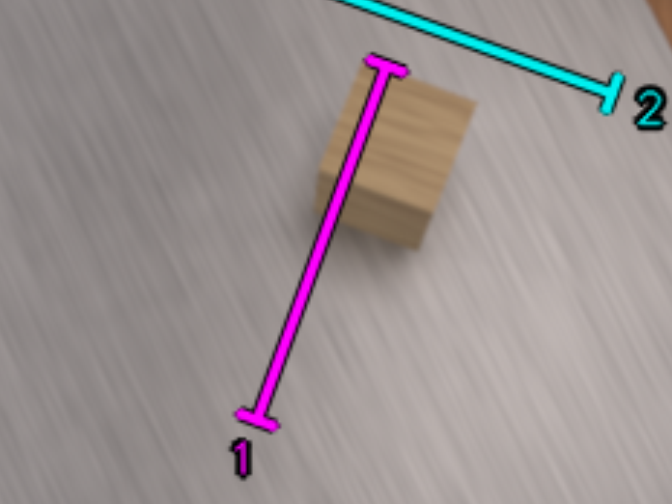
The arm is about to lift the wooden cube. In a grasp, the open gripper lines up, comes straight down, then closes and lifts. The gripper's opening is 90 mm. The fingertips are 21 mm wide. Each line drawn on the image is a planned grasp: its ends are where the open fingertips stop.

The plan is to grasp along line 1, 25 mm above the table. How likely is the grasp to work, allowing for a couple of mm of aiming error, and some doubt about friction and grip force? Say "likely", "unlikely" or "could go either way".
likely
